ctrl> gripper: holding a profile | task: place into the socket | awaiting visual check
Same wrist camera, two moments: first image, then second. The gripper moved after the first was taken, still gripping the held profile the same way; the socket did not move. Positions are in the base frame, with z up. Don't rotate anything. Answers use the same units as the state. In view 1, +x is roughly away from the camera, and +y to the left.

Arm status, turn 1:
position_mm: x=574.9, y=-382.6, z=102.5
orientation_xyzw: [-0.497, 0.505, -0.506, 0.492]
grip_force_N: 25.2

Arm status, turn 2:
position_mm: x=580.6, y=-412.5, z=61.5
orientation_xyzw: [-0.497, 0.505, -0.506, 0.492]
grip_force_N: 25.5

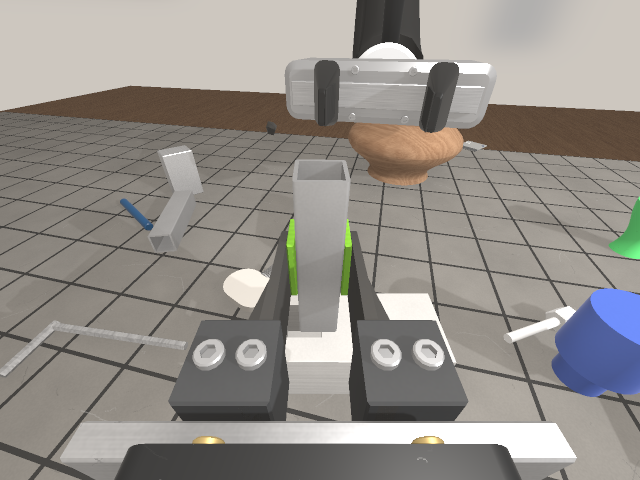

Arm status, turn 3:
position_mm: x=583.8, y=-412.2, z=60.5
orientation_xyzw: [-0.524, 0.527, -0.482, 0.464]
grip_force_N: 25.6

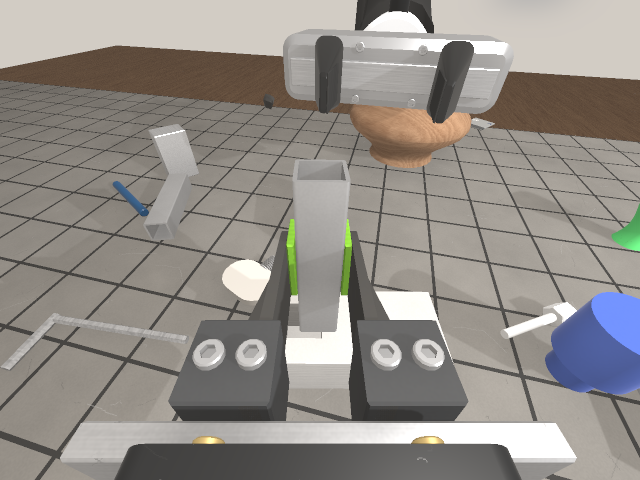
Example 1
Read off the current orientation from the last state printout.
[-0.524, 0.527, -0.482, 0.464]
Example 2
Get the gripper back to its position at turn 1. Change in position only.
x=-8.9, y=29.6, z=42.0
